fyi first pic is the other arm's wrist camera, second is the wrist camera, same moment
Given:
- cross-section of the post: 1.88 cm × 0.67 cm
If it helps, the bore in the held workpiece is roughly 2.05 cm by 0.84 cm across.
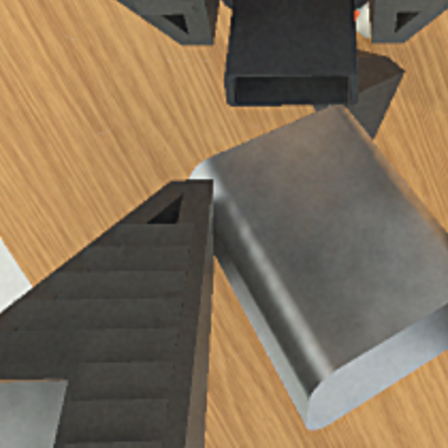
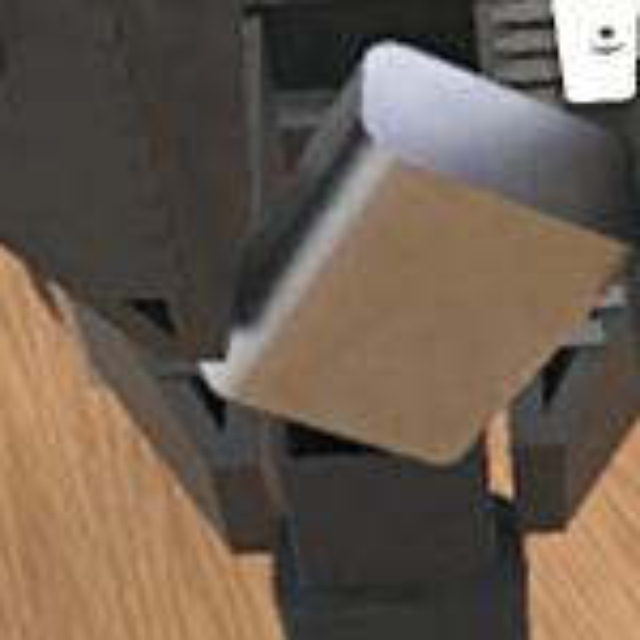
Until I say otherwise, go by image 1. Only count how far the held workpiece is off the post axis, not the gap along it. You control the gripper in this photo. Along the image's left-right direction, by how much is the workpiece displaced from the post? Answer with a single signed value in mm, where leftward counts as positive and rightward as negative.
+2.5 mm
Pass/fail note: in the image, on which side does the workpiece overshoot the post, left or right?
Left
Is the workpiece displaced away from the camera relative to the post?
Yes
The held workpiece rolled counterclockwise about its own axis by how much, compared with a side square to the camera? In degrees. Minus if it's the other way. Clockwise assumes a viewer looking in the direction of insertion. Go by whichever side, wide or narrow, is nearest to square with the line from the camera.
-21
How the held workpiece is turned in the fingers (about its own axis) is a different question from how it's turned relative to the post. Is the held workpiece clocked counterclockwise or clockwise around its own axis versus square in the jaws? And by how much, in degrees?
counterclockwise, 1 deg
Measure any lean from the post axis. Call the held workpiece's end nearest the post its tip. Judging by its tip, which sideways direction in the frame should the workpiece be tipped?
Right
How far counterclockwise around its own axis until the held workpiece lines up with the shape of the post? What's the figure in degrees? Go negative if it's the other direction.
4
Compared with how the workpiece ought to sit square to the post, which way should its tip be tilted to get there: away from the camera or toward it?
Toward it
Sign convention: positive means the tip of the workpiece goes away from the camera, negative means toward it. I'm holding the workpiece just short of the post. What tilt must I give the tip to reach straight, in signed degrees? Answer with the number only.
-3
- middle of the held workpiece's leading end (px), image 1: (271, 158)
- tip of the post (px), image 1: (291, 90)
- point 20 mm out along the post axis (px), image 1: (288, 218)
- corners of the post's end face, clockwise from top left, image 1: (222, 75), (359, 73), (358, 105), (226, 106)
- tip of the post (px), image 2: (379, 425)
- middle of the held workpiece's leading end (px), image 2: (337, 377)
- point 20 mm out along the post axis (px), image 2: (357, 281)
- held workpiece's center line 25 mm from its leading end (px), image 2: (483, 186)
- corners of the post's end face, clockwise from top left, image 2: (272, 400), (484, 385), (489, 450), (270, 465)
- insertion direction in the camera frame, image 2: [0.04, 0.68, 0.74]
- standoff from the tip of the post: 10.0 mm
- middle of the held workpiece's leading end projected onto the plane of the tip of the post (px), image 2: (349, 444)
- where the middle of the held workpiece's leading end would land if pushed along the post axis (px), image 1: (274, 98)
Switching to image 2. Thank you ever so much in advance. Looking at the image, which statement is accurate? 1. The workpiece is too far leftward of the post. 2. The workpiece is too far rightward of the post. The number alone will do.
1
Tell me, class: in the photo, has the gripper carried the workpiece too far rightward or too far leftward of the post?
It has carried it too far leftward.
